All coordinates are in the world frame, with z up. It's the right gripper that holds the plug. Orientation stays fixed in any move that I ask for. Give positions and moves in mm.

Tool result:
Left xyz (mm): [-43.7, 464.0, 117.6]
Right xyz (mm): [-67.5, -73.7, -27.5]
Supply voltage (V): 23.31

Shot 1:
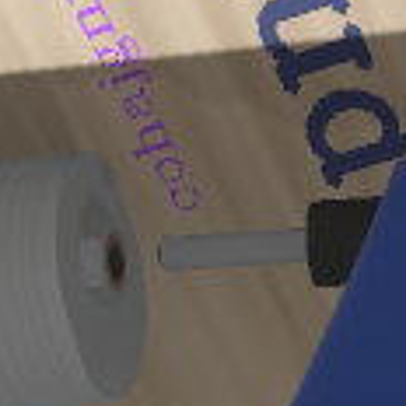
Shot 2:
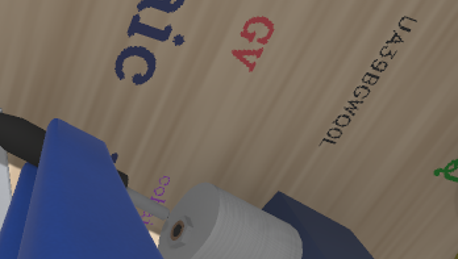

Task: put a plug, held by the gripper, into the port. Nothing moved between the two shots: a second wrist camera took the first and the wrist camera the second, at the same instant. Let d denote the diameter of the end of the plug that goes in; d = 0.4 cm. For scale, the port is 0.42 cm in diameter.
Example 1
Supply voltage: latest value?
23.31 V
